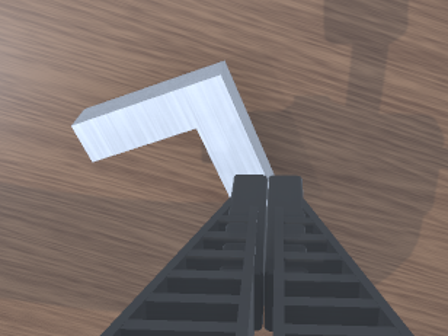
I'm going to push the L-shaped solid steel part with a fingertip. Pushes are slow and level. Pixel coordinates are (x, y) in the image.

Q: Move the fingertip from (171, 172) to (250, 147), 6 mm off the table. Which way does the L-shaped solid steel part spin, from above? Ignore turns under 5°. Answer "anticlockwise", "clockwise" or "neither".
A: anticlockwise
